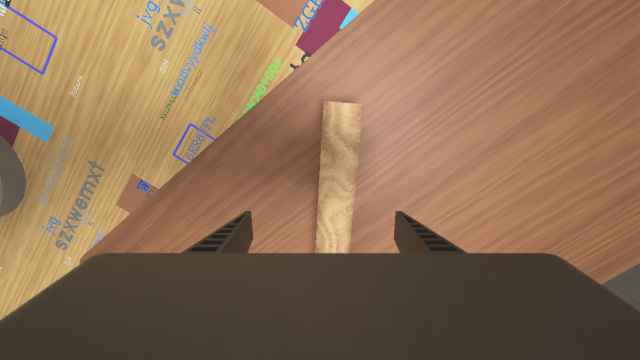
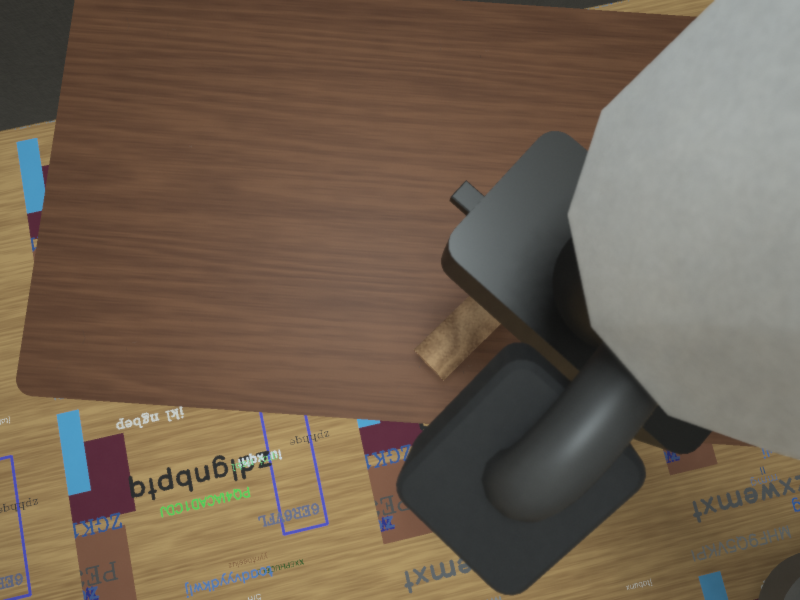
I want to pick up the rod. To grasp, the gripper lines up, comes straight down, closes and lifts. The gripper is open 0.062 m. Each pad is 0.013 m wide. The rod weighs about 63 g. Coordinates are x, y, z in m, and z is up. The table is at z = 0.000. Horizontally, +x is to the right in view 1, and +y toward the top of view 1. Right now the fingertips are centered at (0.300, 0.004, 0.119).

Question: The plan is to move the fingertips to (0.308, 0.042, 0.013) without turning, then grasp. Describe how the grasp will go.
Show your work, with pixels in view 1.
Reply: Open fingertips: (292, 117) and (375, 116)
Their height above the table: 0.013 m
Way in: clear.
The fingers overlap it by 0.016 m from their tips.
Width at the pads: 0.028 m
Once gripped, the pads press on it head-on.
Weight: about 63 g
Center of mass: (335, 203), 0.069 m horizontally from the middle of where it's gripped
The pads can hold that.
Answer: It's held firmly, and lifts cleanly.
